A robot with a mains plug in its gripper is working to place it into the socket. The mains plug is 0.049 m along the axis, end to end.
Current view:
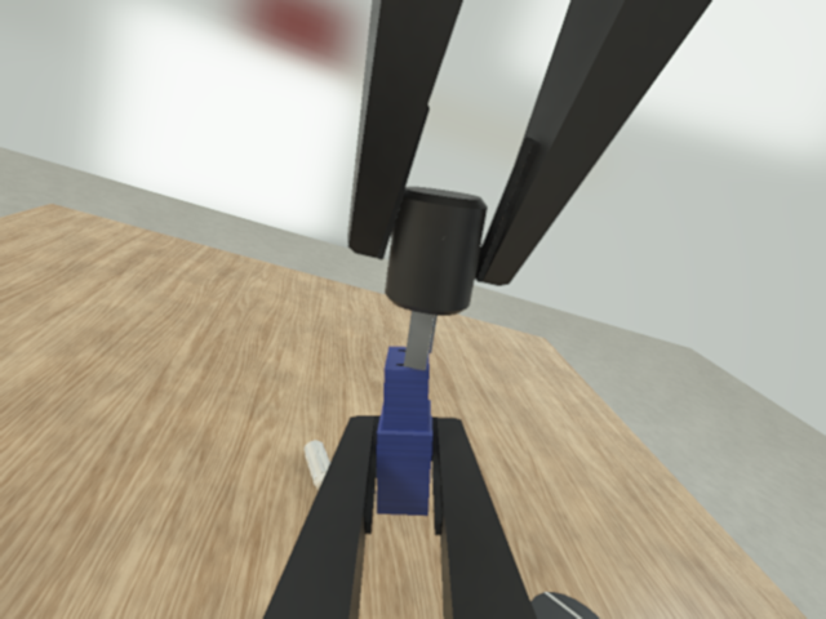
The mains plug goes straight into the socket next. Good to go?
No. Tilt the mains plug's back end 6° left and 5° farther from the camera, pivoting on its tip. Roll it 9° counterclockwise, as seen from its back end. Shift the mains plug 3.2 mm left and 4.9 mm farther from the camera. Then push it straight in.
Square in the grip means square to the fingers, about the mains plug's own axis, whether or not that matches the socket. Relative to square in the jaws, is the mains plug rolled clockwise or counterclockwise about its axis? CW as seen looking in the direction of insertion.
Clockwise
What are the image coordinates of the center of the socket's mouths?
(407, 357)
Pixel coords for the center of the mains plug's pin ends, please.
(418, 359)
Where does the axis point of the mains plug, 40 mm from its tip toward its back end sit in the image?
(438, 227)
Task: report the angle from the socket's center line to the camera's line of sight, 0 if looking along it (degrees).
70°
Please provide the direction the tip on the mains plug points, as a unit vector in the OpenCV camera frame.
[-0.13, 0.94, 0.32]
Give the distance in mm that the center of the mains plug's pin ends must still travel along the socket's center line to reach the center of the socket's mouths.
1.3 mm
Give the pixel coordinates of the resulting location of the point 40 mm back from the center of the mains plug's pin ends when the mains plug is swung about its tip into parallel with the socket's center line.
(423, 224)
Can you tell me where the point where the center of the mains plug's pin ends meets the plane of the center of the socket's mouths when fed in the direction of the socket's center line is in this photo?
(418, 363)
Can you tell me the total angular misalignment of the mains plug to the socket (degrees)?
7°
